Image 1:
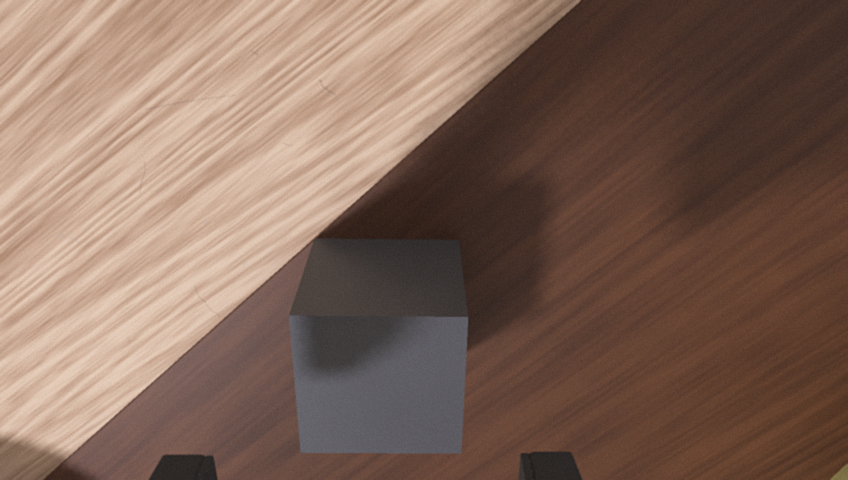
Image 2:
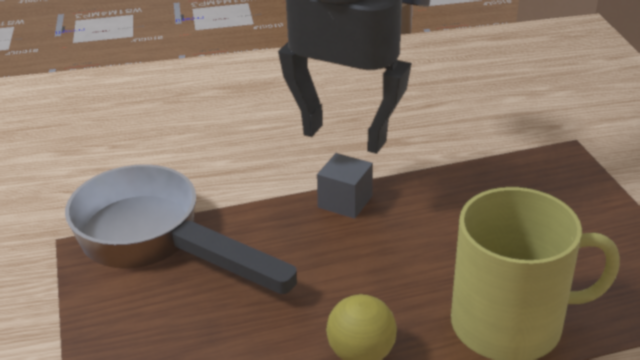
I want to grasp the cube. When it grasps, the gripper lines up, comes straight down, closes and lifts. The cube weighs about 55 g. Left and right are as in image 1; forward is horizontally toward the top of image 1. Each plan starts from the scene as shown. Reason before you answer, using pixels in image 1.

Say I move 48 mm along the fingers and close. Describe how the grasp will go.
Open fingertips: (273, 351) and (491, 349)
Their height above the table: 25 mm
Way in: clear.
The fingers overlap it by 15 mm from their tips.
Width at the pads: 39 mm
Once gripped, the pads press on it head-on.
Weight: about 55 g
Center of mass: (384, 340), 1 mm horizontally from the middle of where it's gripped
The pads can hold that.
Answer: It's held firmly, and lifts cleanly.

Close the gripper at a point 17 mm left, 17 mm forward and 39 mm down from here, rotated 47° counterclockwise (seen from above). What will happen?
Open fingertips: (232, 382) and (383, 230)
Their height above the table: 34 mm
Way in: clear.
The fingers overlap it by 5 mm from their tips.
They meet a corner or a slope.
That's too steep for friction to hold.
Answer: It slips out as the fingers close.

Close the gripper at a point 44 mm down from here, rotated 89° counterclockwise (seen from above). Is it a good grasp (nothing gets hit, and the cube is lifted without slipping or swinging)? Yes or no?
Open fingertips: (382, 446) and (380, 262)
Their height above the table: 29 mm
Way in: clear.
The fingers overlap it by 10 mm from their tips.
Width at the pads: 39 mm
Once gripped, the pads press on it head-on.
Weight: about 55 g
Center of mass: (384, 340), 0 mm horizontally from the middle of where it's gripped
The pads can hold that.
Answer: Yes

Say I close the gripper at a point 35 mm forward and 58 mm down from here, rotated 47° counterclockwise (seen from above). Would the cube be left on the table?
Open fingertips: (309, 280) and (459, 126)
Their height above the table: 15 mm
Way in: a finger hits the cube at (290, 332).
Answer: Yes

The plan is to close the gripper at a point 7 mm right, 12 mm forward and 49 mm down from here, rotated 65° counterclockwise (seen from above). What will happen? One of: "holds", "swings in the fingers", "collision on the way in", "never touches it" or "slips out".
Open fingertips: (364, 388) and (457, 212)
Their height above the table: 24 mm
Way in: a finger hits the cube at (401, 443).
Answer: collision on the way in

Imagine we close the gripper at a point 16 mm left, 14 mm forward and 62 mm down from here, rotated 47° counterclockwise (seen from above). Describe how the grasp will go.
Open fingertips: (260, 339) and (393, 202)
Their height above the table: 11 mm
Way in: clear.
The fingers overlap it by 29 mm from their tips.
They meet a corner or a slope.
That's too steep for friction to hold.
Answer: It slips out as the fingers close.
